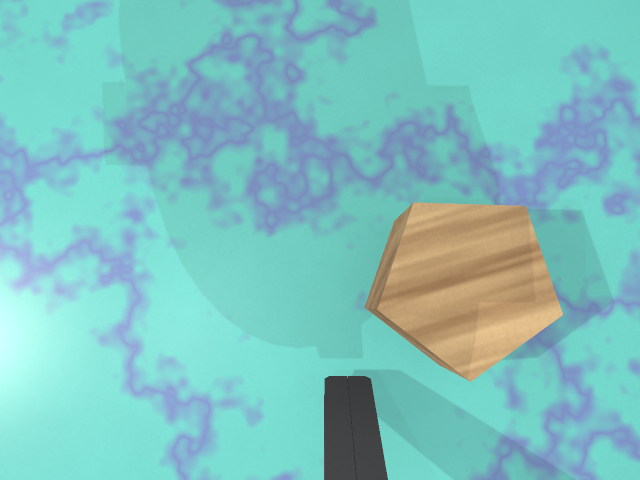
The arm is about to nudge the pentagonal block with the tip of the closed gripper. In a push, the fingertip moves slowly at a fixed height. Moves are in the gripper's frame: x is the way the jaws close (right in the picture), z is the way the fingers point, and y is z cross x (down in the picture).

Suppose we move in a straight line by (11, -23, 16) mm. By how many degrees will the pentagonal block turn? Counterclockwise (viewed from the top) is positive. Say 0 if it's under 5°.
-21
